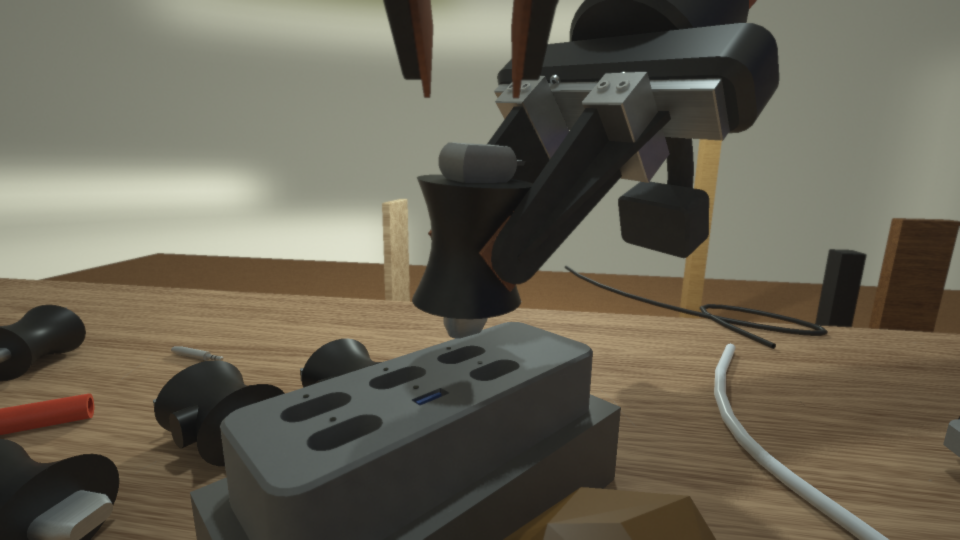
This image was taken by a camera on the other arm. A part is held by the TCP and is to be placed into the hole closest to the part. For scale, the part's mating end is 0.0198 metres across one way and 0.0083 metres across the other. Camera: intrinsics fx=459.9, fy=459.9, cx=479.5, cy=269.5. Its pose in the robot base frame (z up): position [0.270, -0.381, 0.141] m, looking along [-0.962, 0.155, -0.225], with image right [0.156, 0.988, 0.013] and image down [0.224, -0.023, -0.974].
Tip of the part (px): (465,332)
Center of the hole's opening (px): (461,354)
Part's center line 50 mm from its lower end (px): (474,206)
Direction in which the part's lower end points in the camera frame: [-0.08, 0.95, 0.29]
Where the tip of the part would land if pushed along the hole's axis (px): (465,359)
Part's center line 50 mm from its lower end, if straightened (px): (465,205)
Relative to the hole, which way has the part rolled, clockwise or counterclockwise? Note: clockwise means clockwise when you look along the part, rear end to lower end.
Clockwise
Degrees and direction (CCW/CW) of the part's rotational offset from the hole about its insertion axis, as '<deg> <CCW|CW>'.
3.5 CW
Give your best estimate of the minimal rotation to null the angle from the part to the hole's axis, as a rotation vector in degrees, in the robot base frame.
[3, -4, 0]
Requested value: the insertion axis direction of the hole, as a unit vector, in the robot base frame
[0.00, 0.00, -1.00]
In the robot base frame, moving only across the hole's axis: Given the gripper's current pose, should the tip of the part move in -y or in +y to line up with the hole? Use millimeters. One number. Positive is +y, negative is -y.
-0.7
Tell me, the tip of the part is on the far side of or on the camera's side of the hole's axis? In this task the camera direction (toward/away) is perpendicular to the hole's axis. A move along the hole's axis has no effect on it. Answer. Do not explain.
Camera's side
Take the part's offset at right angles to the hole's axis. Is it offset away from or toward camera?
Toward
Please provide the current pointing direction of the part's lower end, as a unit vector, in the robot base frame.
[-0.08, -0.06, -1.00]
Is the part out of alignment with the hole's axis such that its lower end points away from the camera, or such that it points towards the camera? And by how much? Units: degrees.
Away, 4.1°
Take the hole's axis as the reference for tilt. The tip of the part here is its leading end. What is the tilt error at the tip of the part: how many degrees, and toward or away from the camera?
4.1° away from the camera
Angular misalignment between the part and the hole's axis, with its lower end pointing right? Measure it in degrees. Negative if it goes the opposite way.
-3.7
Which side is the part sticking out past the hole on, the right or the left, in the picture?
right
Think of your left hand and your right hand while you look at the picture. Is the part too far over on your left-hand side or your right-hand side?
It's too far over on the right-hand side.
